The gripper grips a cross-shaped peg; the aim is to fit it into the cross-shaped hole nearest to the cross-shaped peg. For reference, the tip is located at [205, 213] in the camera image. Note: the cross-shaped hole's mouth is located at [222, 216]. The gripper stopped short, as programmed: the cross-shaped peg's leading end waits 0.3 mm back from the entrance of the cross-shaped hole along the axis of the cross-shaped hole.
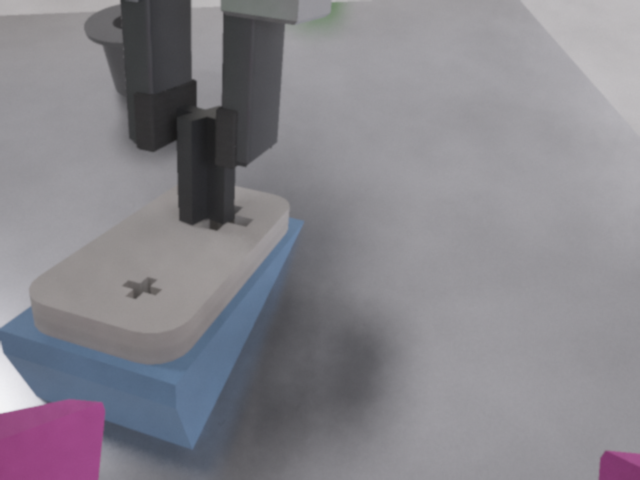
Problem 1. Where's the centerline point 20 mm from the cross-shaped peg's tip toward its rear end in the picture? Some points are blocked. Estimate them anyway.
[206, 150]

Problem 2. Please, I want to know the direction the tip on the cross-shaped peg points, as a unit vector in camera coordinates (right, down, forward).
[-0.10, 0.88, 0.46]

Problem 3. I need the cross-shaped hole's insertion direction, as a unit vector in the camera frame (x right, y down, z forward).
[-0.10, 0.88, 0.46]

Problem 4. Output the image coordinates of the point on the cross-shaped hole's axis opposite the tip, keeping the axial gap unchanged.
[222, 215]

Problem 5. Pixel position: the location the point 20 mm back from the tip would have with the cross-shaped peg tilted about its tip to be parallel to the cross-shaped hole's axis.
[206, 150]

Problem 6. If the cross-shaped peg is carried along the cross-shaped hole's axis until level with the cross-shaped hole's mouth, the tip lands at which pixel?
[205, 214]

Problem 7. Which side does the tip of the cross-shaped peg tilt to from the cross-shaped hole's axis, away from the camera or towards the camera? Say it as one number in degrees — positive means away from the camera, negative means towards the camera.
0

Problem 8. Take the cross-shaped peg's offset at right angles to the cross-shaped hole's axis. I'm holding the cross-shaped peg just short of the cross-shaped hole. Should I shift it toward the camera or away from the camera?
I should shift it toward the camera.

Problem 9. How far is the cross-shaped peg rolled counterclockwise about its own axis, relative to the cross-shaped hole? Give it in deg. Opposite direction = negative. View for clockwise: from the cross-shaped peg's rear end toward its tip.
-13

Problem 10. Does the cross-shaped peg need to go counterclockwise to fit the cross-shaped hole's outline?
Yes

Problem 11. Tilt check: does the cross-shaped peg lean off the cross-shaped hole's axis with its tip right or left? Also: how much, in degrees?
0°

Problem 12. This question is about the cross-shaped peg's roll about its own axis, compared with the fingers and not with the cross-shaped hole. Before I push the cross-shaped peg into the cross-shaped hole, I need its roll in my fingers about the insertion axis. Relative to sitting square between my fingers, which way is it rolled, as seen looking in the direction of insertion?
Clockwise

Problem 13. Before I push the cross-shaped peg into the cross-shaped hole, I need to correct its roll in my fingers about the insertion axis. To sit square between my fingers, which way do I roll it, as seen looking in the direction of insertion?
Counterclockwise
